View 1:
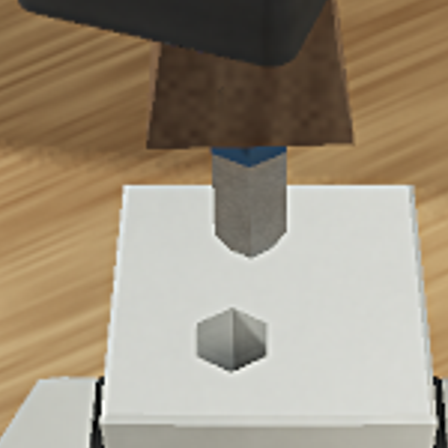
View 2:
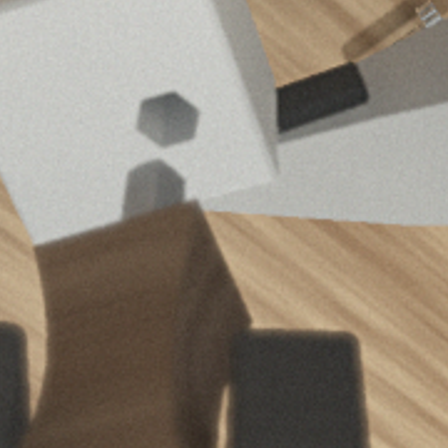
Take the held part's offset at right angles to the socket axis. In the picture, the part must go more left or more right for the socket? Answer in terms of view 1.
More left
